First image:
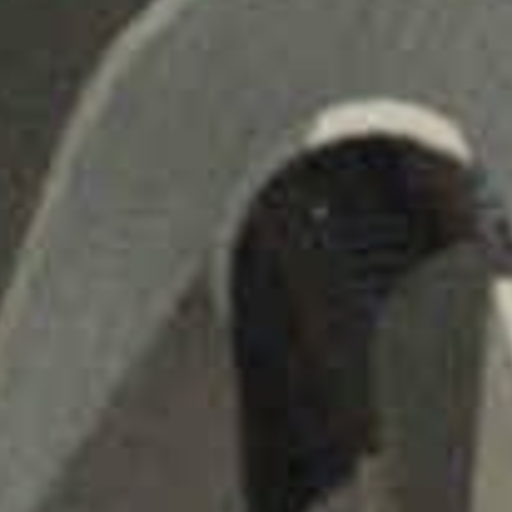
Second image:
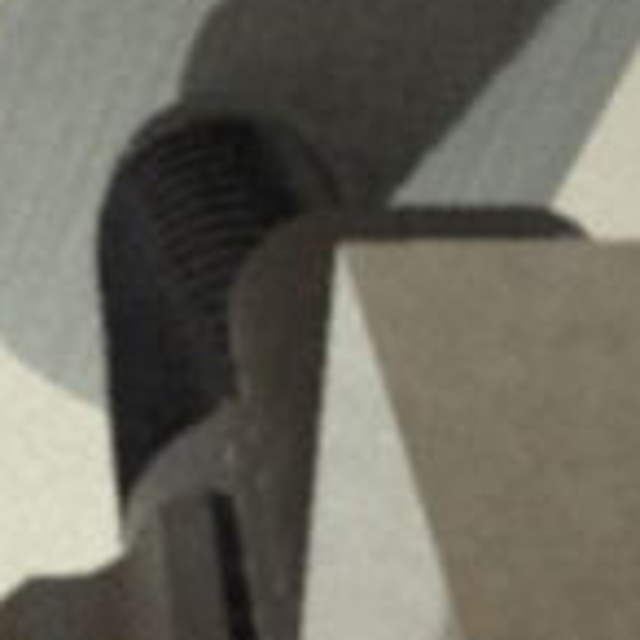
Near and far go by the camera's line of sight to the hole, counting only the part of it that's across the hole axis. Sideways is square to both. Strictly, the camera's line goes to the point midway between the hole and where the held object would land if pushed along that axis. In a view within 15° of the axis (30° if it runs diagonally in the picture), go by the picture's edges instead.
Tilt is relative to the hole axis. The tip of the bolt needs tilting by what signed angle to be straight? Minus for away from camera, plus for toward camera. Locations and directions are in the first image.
+13°

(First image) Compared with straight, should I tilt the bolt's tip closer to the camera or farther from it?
Closer to the camera.

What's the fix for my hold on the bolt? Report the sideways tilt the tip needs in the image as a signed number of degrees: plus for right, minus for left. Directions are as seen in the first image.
-9°
